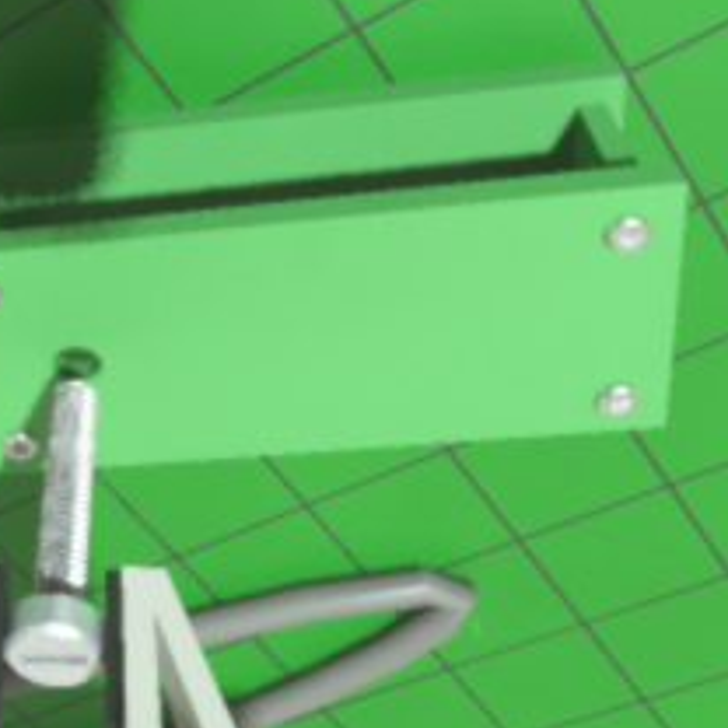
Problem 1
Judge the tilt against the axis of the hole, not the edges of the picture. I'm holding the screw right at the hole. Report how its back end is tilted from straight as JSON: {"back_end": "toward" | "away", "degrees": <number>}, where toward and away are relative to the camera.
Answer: {"back_end": "away", "degrees": 3}
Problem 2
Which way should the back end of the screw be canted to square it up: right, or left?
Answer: It should be canted right.
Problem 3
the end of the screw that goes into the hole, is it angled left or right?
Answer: right
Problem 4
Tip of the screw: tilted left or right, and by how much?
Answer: Right by 2°
